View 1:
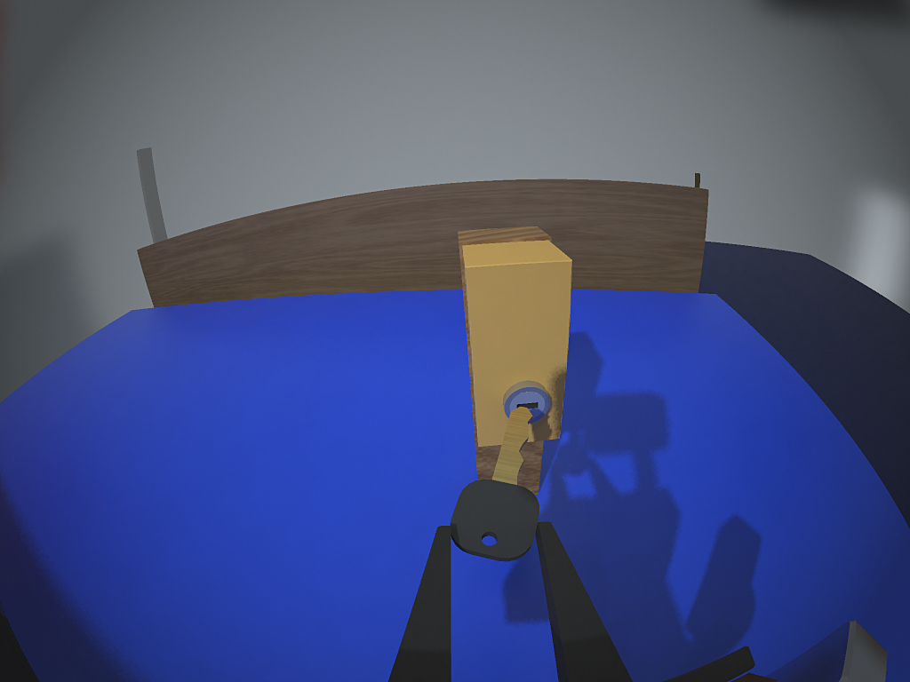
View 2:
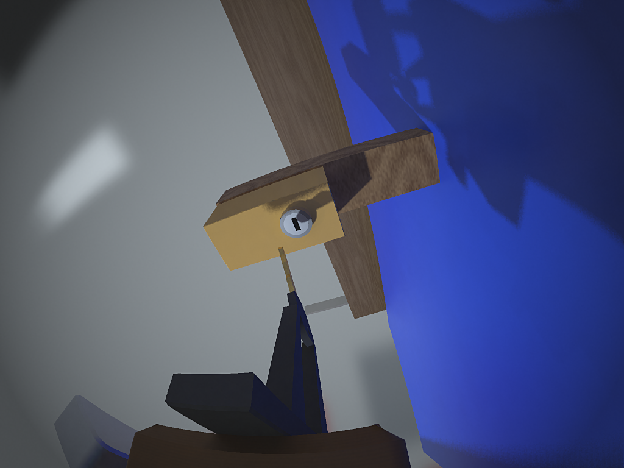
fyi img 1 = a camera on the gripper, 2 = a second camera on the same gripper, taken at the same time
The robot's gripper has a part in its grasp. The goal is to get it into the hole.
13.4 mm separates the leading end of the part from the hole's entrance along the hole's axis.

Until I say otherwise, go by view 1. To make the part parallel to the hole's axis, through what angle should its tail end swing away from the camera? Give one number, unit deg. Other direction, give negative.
-4

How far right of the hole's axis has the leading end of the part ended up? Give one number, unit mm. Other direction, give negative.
-1.6

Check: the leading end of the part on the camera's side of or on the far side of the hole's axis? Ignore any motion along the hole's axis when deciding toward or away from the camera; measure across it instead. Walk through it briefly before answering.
View 1: tip at x=523, y=409, hole at x=527, y=406
View 2: tip at x=281, y=248, hole at x=296, y=224
Let g be the gap along the axis, d the offset away from view 1's camera, and s the offset to the right in view 1
s ≈ -1.6 mm
In view 1 it looks 0.6 mm out along the axis: 0.63 g + 0.77 d + 0.01 s = 0.6
In view 2 it looks 12.7 mm out along the axis: 0.47 g - 0.51 d - 0.72 s = 12.7
Solving: g = 13.5 mm, d = -10.2 mm
Final answer: camera's side
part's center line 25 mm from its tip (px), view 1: x=508, y=471
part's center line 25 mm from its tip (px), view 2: x=292, y=288
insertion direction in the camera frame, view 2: [-0.04, -0.51, 0.86]
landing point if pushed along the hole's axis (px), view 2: x=282, y=235
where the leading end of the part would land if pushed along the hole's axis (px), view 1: x=517, y=386
